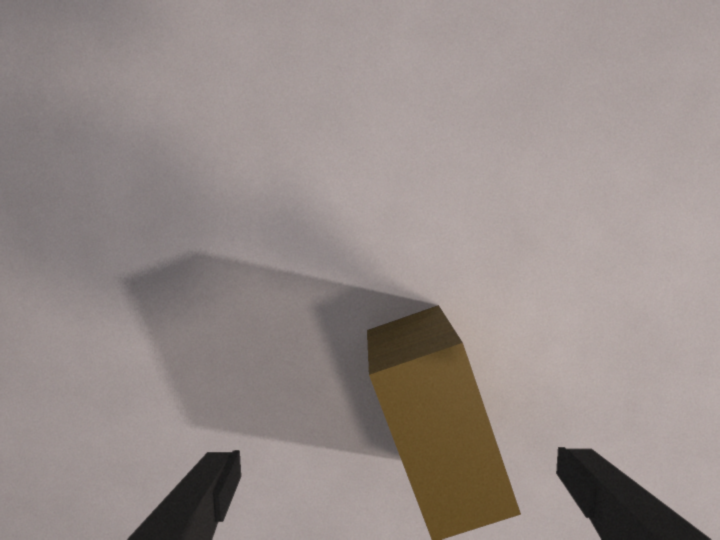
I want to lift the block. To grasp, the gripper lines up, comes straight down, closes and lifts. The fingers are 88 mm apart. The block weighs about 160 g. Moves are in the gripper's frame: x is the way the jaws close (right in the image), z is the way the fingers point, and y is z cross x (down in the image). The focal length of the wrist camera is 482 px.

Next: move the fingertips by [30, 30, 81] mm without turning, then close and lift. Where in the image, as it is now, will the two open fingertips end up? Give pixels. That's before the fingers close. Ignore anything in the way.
[352, 419] and [545, 417]

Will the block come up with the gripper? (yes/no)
yes

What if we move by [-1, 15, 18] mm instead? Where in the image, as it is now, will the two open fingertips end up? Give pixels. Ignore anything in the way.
[255, 472] and [528, 469]

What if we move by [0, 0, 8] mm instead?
[247, 446] and [544, 443]

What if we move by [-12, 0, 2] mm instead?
[201, 459] and [512, 456]

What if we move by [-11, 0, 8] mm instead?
[209, 448] and [507, 445]

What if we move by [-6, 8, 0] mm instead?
[222, 489] and [534, 486]

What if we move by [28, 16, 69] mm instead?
[349, 404] and [555, 402]

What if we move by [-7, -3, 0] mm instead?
[217, 454] and [533, 451]
